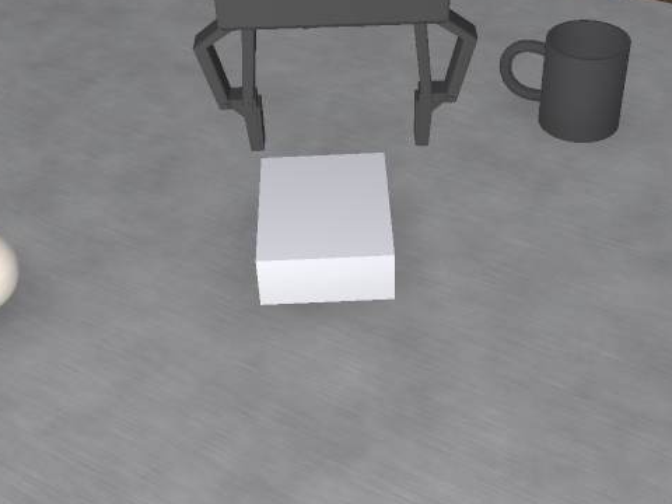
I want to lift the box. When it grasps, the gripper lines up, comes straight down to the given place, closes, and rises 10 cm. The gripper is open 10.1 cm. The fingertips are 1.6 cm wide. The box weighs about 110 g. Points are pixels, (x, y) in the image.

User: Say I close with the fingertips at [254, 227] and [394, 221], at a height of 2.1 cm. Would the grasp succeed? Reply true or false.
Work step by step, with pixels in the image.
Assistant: Way in: clear.
The fingers overlap it by 1.8 cm from their tips.
Width at the pads: 9.1 cm
Once gripped, the pads press on it head-on.
Weight: about 110 g
Center of mass: [325, 225], 0.1 cm horizontally from the middle of where it's gripped
The pads can hold that.
Answer: true
